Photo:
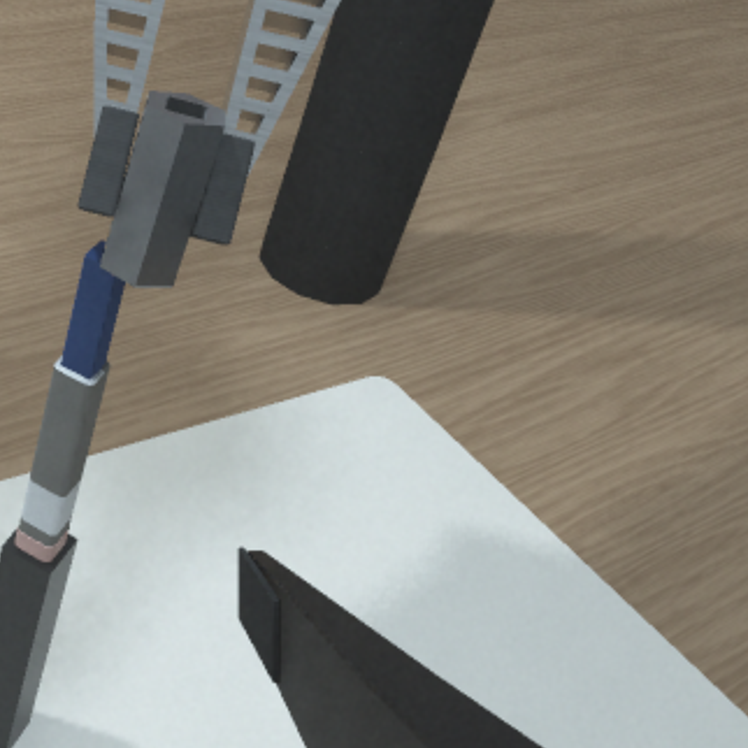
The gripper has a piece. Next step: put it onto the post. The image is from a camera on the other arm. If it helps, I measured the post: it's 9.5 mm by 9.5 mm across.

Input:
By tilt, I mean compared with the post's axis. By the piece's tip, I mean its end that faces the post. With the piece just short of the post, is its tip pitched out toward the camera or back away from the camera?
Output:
Out toward the camera

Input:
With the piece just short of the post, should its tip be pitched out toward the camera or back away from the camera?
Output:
Back away from the camera

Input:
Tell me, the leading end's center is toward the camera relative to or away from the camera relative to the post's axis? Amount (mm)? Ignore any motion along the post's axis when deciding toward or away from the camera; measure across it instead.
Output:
5.1 mm toward

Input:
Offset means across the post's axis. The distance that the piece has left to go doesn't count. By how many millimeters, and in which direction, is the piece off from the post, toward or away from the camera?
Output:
5.1 mm toward the camera

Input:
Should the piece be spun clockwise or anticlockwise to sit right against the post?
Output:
clockwise

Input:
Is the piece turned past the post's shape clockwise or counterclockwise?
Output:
counterclockwise
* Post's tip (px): (108, 255)
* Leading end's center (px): (137, 268)
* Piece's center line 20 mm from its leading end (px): (159, 197)
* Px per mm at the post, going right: 4.0
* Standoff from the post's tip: 1.7 mm
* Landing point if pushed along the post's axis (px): (136, 273)
